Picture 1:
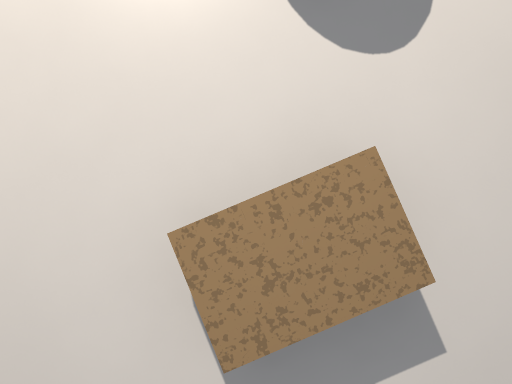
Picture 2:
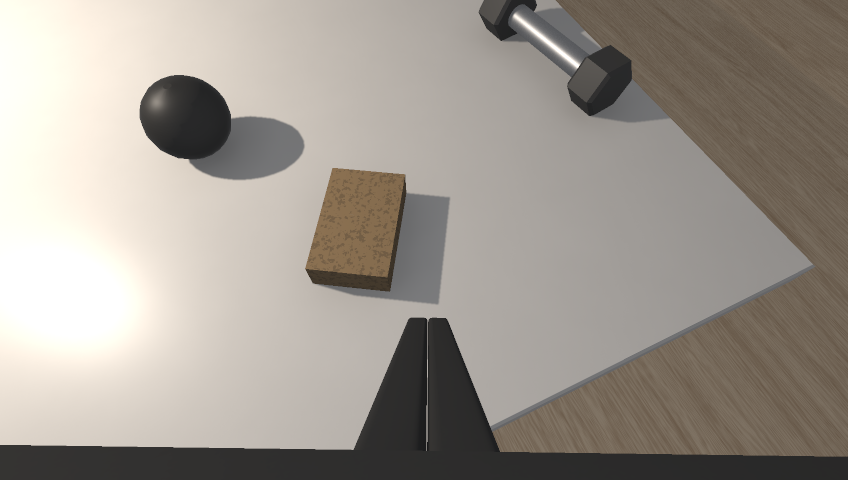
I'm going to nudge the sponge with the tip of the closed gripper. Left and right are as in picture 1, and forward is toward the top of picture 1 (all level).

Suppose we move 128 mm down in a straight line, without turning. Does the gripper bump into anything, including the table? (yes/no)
no
